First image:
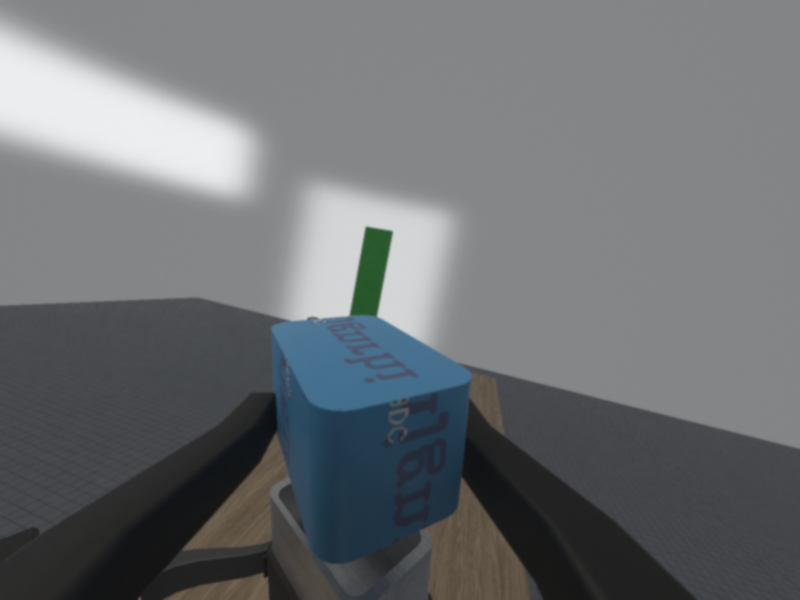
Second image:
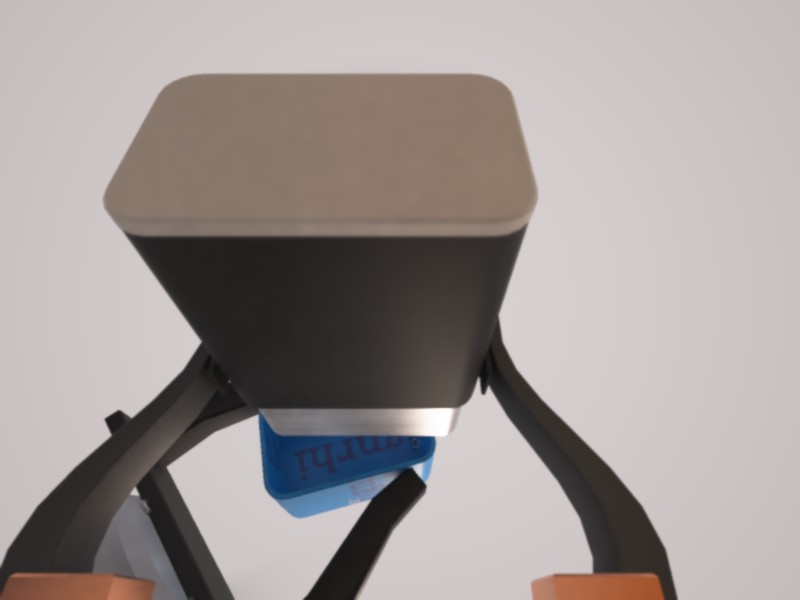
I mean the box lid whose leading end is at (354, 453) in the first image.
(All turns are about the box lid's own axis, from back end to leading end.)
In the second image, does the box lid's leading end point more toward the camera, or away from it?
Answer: Toward
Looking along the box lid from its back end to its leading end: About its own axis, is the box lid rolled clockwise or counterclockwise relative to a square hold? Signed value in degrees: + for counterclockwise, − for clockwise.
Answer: 25
